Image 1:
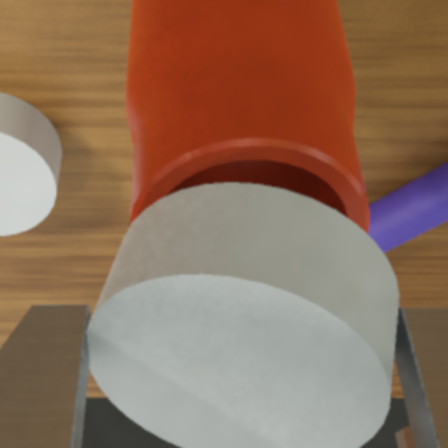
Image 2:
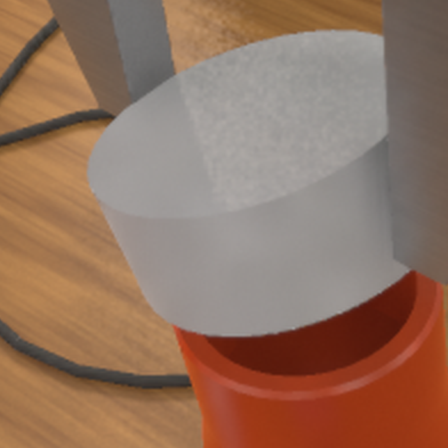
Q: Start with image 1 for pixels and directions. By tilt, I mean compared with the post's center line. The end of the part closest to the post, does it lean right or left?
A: It leans right.

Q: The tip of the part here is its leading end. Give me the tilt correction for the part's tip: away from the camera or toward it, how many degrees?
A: Toward the camera, 2.3°

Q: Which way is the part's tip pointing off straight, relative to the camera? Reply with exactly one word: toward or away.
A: away

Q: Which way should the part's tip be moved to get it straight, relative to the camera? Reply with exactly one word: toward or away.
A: toward
